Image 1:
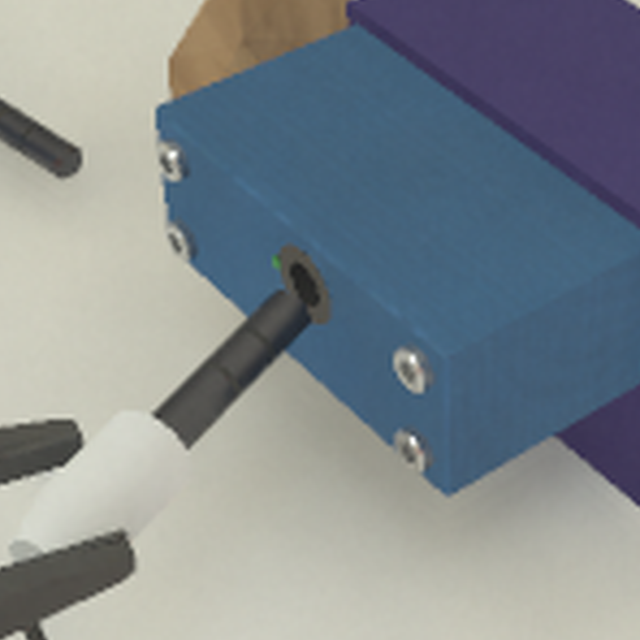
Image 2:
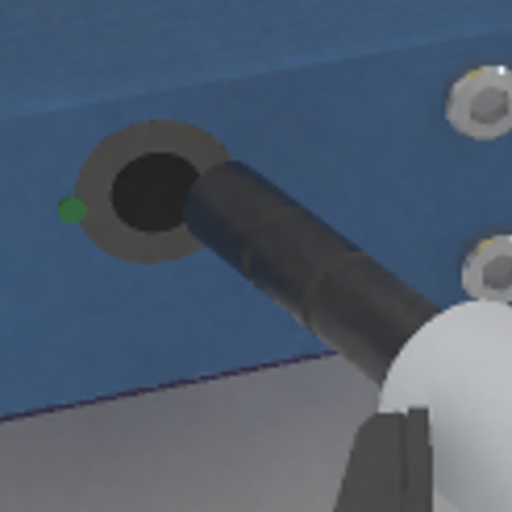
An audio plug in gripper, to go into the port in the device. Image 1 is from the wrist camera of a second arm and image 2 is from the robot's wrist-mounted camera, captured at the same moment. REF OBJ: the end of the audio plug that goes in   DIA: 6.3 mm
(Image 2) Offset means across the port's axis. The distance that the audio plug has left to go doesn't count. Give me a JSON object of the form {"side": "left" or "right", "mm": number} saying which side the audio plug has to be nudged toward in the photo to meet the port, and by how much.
{"side": "left", "mm": 4}
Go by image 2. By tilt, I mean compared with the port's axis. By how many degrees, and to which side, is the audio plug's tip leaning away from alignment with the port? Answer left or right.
20 degrees, left
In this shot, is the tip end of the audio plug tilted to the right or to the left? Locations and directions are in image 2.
It's tilted to the left.
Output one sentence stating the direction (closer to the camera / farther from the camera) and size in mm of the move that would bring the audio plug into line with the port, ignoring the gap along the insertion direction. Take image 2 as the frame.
Move it 1 mm farther from the camera.
